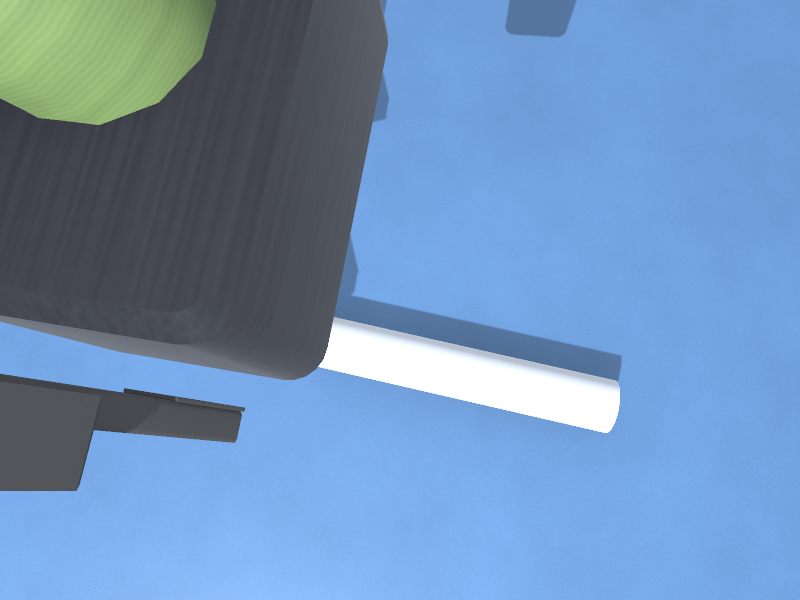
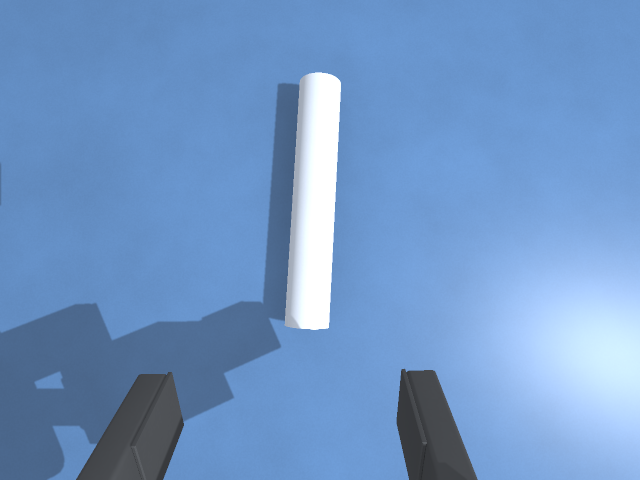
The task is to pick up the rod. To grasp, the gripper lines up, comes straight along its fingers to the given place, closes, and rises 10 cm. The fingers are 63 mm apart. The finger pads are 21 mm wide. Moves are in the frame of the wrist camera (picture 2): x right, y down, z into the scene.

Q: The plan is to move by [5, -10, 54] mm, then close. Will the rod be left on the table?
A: No
